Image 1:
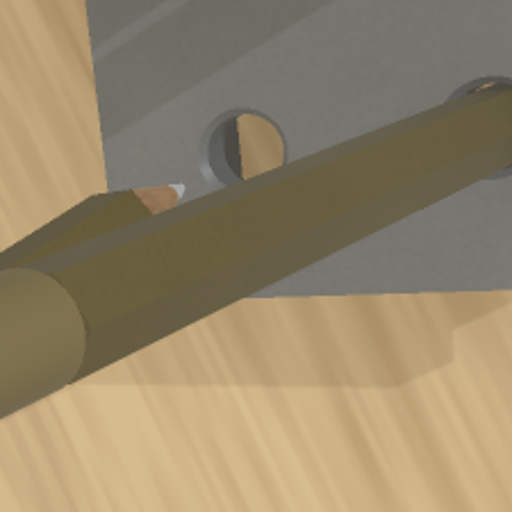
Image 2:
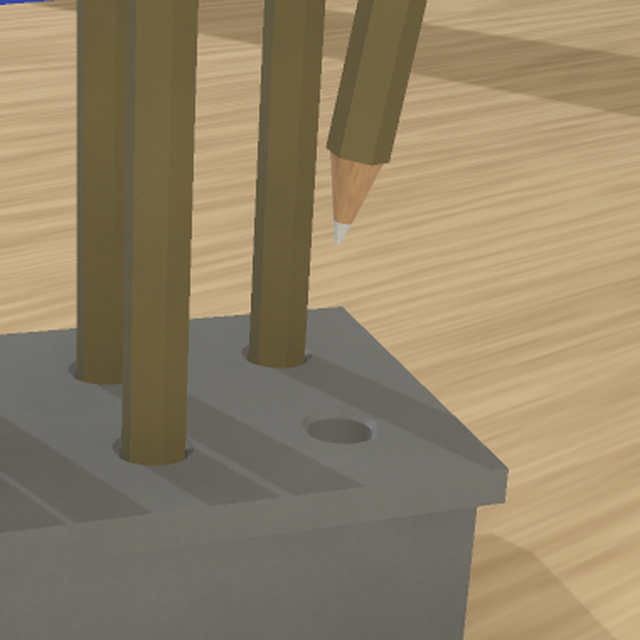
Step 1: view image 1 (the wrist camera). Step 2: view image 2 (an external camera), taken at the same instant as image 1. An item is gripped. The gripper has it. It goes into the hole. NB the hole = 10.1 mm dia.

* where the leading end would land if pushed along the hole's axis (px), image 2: (326, 411)
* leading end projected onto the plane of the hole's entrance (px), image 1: (284, 149)
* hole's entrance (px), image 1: (241, 154)
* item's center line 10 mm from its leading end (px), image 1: (138, 216)
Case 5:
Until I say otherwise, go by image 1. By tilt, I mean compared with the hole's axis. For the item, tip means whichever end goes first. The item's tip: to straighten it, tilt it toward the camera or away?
Away, by 4°.
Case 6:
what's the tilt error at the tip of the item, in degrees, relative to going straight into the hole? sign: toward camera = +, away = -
+4°
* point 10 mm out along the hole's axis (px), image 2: (344, 367)
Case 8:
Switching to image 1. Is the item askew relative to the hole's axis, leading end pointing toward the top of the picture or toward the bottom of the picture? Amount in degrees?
8 deg up
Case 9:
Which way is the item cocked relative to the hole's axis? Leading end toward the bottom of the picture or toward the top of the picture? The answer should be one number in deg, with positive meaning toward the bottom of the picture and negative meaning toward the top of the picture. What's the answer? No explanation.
-8
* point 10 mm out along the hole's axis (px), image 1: (206, 166)
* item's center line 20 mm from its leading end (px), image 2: (366, 114)
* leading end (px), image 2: (337, 242)
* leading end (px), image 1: (181, 187)
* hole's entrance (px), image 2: (339, 426)
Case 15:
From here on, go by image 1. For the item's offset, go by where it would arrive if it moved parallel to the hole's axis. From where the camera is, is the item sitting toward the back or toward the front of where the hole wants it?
front
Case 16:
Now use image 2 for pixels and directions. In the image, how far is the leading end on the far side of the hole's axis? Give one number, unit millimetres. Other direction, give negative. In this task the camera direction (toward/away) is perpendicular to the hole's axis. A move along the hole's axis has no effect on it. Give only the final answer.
5
